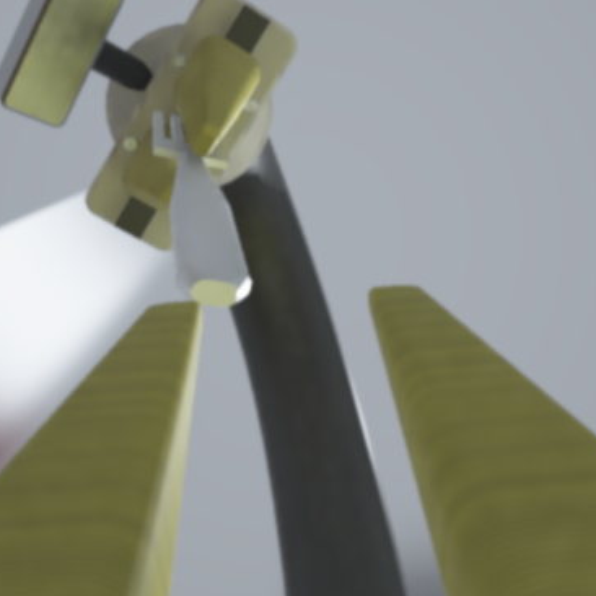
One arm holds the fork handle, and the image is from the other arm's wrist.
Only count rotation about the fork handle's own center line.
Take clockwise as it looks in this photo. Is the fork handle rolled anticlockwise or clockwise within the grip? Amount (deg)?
anticlockwise, 18°
